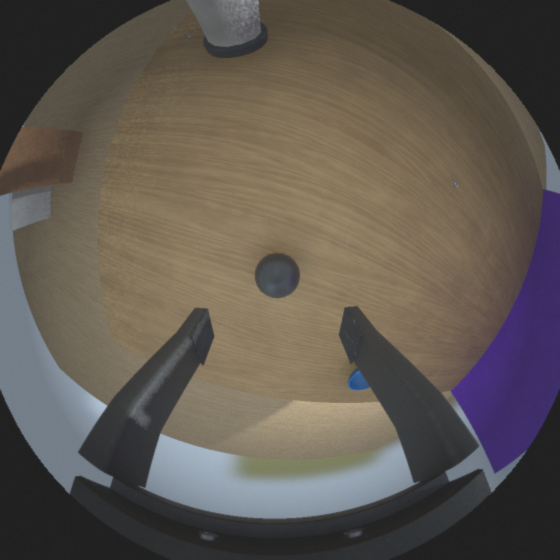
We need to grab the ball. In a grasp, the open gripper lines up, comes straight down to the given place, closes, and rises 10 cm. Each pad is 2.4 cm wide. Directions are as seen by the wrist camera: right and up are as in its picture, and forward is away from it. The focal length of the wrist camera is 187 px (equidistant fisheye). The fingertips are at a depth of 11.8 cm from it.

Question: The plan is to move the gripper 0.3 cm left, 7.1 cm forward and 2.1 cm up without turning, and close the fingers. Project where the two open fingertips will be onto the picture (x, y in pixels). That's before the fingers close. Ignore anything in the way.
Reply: (232, 287) and (317, 286)

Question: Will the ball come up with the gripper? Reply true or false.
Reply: false
